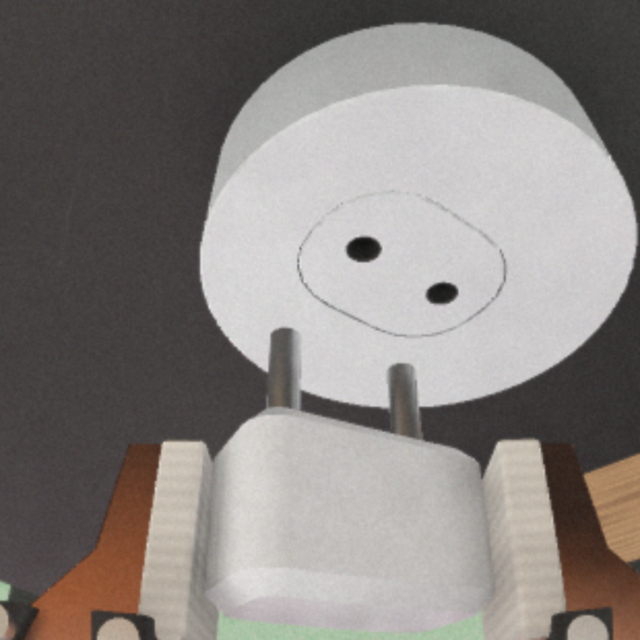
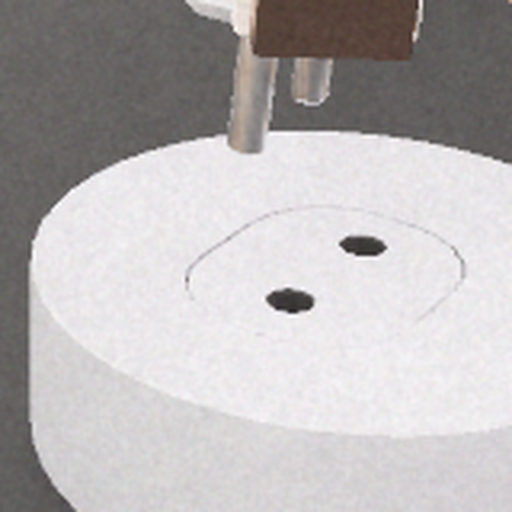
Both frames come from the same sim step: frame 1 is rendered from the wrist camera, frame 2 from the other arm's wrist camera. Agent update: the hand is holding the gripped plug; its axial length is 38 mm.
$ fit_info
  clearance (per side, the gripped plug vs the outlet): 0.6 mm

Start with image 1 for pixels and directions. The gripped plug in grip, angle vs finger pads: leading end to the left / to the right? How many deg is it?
Left, 1°
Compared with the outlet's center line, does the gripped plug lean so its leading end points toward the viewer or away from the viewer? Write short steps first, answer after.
Leading end at (345, 351)
30 mm back along its center line: (351, 554)
If it were straight, that would be at (350, 549)
The difference has a component of 5.2 px away from the viewer
At about 2.93 px/mm, that's 5.2 / 2.93 = 1.8 mm
Its back end leans asin(1.8 / 30) = 3° that way, so its leading end points toward the viewer
So: Toward
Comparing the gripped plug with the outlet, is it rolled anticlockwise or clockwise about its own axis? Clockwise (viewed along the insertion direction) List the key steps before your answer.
Across its leading end, its midline runs from (272, 330) to (412, 371)
Matched to the outlet, that would run from (277, 323) to (405, 376)
So it's rolled about 8° anticlockwise
So: Anticlockwise
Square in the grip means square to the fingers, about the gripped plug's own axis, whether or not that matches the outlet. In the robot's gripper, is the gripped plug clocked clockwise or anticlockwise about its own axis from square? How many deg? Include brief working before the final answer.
Across its leading end, its midline runs from (272, 330) to (412, 371)
Square in the fingers, that would run from (265, 353) to (425, 350)
So it's rolled about 29° clockwise
So: Clockwise, 29°
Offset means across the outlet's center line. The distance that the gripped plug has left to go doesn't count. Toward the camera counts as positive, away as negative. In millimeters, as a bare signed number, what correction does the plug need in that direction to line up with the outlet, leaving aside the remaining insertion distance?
-10.3
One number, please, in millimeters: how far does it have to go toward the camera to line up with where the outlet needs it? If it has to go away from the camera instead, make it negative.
-10.3 mm
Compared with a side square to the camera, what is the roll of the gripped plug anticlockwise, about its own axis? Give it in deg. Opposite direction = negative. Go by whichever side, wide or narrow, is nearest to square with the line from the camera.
-30
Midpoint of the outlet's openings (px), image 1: (404, 272)
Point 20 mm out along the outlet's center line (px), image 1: (414, 359)
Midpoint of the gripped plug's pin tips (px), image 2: (278, 123)
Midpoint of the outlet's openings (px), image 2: (327, 272)
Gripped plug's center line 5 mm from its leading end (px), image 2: (283, 83)
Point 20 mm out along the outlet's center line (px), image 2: (340, 130)
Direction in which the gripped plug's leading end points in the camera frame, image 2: [-0.13, 0.88, 0.46]
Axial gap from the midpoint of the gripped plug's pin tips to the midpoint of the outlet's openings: 25.8 mm
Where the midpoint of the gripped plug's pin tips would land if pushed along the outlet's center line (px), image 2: (264, 315)
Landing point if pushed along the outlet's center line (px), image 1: (342, 234)
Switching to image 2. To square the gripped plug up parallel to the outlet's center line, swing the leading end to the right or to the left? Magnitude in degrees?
Right, 3°
